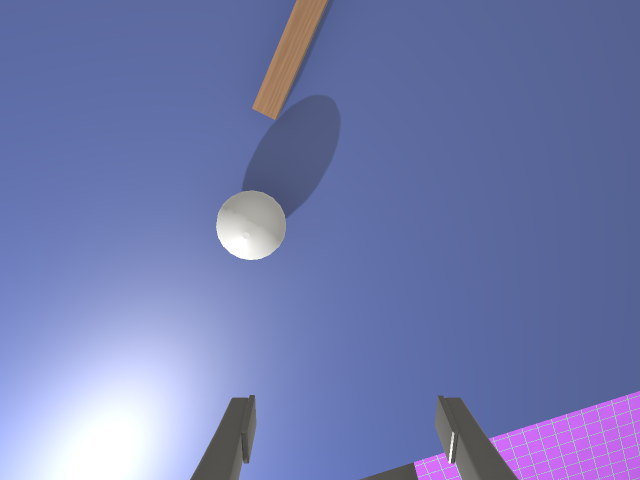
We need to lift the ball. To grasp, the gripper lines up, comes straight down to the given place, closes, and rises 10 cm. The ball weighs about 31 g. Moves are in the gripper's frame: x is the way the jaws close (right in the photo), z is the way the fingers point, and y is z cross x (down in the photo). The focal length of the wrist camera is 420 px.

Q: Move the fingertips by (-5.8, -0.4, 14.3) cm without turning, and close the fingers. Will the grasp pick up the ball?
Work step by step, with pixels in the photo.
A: Open fingertips: (200, 258) and (294, 258)
Their height above the table: 2.8 cm
Way in: clear.
The fingers overlap it by 1.1 cm from their tips.
They meet a corner or a slope.
That's too steep for friction to hold.
Answer: No.

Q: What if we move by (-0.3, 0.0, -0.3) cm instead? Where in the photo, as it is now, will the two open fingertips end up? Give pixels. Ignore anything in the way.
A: (246, 415) and (429, 415)

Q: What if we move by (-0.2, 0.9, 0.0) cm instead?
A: (250, 430) and (427, 430)
